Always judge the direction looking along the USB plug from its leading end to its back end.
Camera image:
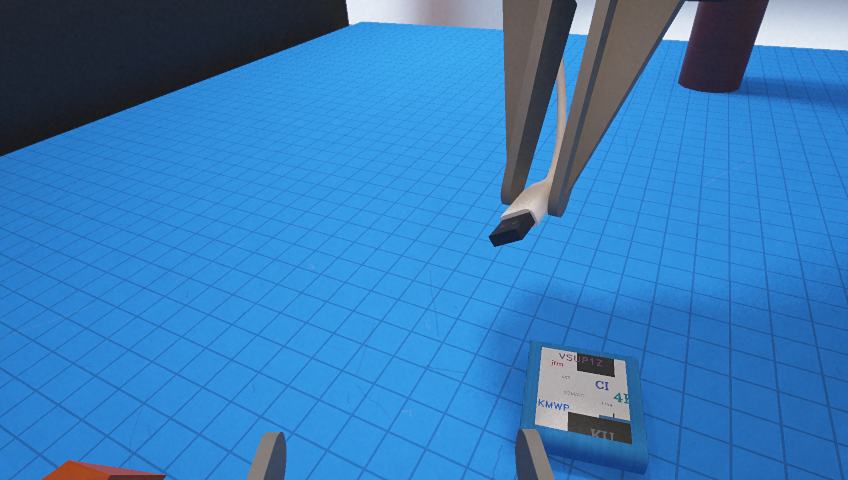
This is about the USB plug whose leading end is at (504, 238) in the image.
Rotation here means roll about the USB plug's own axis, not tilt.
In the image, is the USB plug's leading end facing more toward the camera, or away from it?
Toward
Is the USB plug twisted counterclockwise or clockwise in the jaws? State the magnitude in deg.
32° counterclockwise
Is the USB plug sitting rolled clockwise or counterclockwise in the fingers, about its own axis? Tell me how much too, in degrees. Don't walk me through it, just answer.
32° counterclockwise
